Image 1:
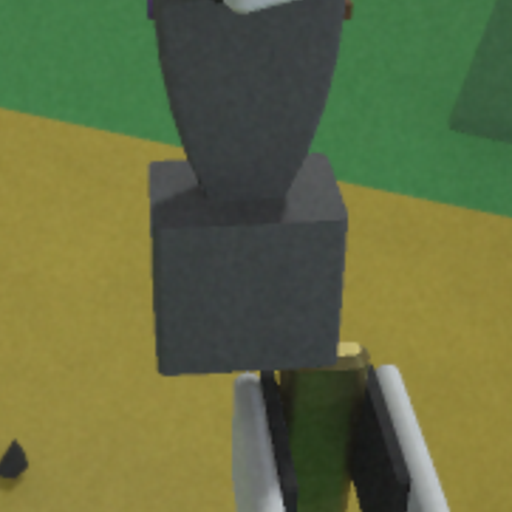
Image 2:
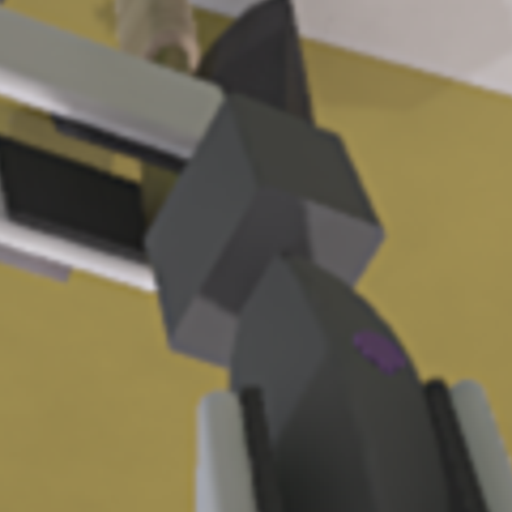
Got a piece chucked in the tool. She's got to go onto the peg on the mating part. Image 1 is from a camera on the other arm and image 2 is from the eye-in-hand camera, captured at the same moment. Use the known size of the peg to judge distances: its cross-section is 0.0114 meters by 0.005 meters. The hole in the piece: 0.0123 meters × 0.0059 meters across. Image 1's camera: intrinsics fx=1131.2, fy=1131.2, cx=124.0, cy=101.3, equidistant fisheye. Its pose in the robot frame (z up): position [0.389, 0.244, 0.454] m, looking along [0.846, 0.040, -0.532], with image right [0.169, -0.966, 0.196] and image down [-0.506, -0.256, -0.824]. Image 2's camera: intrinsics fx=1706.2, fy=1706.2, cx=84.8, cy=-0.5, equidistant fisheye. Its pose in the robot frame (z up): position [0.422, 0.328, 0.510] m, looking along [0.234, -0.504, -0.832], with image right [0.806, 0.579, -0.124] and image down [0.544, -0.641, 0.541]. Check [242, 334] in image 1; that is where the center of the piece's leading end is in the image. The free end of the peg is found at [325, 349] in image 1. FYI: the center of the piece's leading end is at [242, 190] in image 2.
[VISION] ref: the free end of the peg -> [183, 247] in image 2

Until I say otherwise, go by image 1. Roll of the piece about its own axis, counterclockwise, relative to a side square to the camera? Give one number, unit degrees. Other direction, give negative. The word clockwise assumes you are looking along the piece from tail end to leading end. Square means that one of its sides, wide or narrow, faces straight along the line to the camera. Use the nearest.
7
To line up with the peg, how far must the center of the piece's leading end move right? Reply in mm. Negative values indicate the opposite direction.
10.5
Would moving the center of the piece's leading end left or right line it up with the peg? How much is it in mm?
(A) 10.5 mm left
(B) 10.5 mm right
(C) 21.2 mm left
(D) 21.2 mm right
B
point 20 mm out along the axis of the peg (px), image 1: [338, 220]
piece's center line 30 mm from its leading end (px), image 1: [245, 118]
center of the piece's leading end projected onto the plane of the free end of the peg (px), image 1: [241, 342]
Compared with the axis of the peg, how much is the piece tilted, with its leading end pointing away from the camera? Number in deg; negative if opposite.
-4
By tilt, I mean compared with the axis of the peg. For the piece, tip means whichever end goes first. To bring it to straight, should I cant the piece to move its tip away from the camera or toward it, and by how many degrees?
Tip away from the camera, 4°
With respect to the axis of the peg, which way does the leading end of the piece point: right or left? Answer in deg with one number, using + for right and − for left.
1
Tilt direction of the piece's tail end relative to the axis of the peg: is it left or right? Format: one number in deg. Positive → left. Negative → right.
1
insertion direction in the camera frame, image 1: [0.04, 0.86, 0.51]
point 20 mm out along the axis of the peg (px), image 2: [195, 342]
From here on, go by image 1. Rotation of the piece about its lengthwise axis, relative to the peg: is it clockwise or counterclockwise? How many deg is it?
counterclockwise, 2°
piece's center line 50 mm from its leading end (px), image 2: [335, 468]
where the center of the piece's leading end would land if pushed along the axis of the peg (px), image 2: [241, 184]
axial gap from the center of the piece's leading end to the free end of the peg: 1.4 mm
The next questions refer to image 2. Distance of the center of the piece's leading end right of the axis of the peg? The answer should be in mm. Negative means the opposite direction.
7.8
